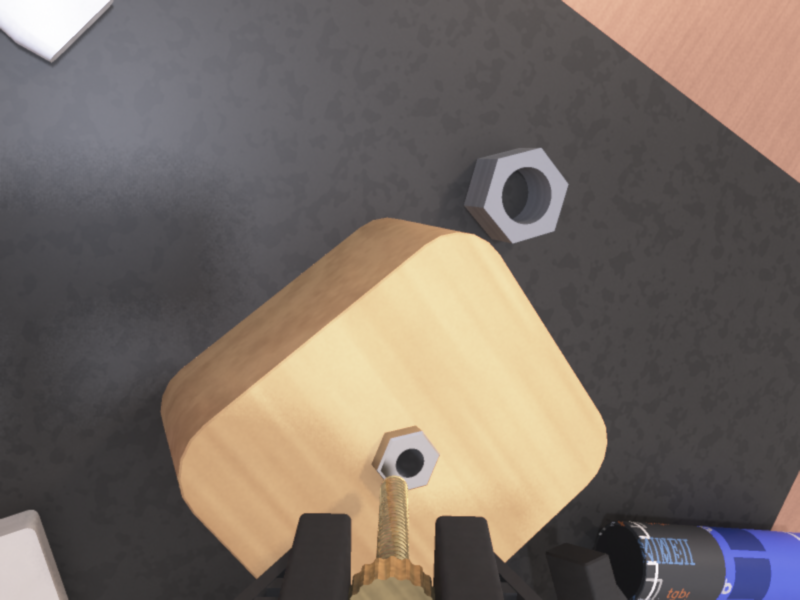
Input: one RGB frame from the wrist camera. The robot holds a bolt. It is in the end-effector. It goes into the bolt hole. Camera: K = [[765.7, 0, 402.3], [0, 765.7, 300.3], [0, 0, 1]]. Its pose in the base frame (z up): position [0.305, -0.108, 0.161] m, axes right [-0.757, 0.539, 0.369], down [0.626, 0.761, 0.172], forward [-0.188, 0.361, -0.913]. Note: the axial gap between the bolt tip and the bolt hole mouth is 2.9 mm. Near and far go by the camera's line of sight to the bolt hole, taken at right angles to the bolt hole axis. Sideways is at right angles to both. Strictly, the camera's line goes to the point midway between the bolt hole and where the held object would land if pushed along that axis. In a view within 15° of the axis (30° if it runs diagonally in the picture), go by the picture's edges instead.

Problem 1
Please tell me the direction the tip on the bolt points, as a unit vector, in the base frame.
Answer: [-0.32, 0.18, -0.93]

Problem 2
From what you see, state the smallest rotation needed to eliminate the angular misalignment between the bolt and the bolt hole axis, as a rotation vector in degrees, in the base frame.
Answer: [-11, -19, 0]

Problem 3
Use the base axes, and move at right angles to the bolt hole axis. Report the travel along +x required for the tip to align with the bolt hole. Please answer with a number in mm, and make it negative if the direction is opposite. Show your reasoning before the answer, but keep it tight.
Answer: Move right ≈ 5.0 mm, along [-1.00, -0.08, 0.00]
Move to the far side ≈ 0.6 mm, along [-0.08, 1.00, 0.00]
x: 5.0 × -1.0 + 0.6 × -0.08 = -5.0 mm
=> -5.0

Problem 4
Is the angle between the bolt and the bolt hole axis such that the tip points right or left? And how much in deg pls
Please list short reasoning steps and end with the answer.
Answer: Tip at (394, 487)
30 mm back along its center line: (391, 588)
If it were straight, that would be at (470, 572)
The difference has a component of 67.8 px left
At about 7.38 px/mm, that's 67.8 / 7.38 = 9.2 mm
Its back end leans asin(9.2 / 30) = 18° that way, so its tip points right
=> 18 deg right
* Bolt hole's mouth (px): (410, 463)
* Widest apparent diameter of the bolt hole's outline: 31 px
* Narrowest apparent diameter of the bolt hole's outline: 27 px
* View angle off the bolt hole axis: 31 deg
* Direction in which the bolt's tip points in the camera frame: [0.00, -0.22, 0.97]
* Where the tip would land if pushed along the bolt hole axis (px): (388, 481)
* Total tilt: 22 deg
